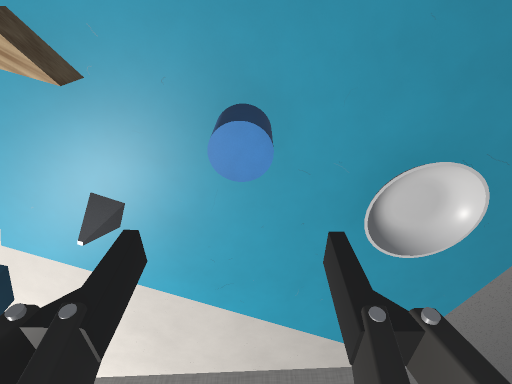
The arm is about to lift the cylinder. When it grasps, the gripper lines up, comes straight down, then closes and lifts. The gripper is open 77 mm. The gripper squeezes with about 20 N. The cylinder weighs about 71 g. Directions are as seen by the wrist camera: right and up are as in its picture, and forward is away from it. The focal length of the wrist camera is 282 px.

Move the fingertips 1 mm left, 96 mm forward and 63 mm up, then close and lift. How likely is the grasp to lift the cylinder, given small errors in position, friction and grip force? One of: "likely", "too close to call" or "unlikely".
likely

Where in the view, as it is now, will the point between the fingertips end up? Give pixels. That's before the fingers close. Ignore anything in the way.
[242, 139]

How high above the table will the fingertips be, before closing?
28 mm

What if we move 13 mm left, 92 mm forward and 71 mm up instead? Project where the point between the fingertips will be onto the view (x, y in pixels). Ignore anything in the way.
[226, 128]

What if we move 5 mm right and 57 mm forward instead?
[249, 229]
